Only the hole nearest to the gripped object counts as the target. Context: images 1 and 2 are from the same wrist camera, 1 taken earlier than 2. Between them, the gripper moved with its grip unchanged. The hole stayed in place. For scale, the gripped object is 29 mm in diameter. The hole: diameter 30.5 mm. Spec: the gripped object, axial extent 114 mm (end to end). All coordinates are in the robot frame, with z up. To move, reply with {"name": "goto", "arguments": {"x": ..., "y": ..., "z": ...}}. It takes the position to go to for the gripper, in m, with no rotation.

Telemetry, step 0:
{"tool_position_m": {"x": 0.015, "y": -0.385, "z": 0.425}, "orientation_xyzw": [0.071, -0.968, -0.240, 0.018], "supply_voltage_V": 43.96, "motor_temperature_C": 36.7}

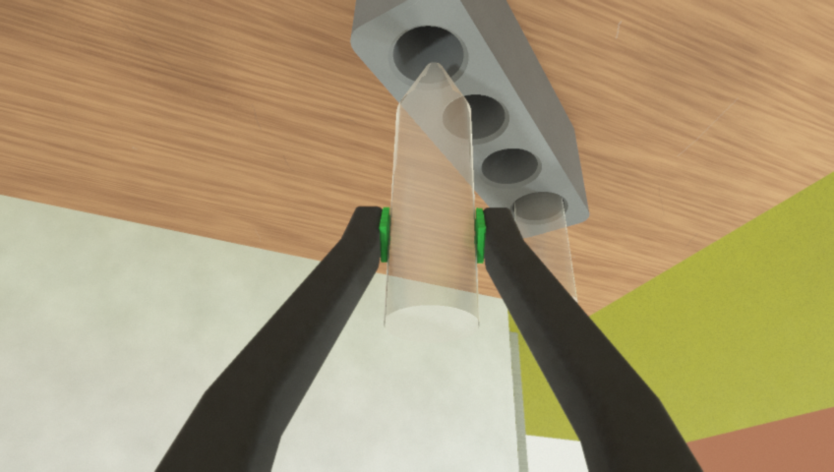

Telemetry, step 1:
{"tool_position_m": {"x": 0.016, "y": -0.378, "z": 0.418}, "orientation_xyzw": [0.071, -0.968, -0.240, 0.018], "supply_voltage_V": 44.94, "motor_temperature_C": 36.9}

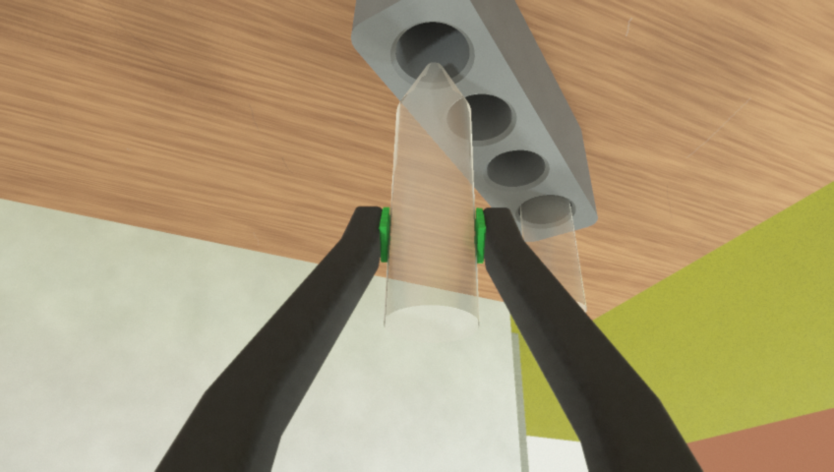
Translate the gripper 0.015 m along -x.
{"name": "goto", "arguments": {"x": 0.001, "y": -0.378, "z": 0.418}}
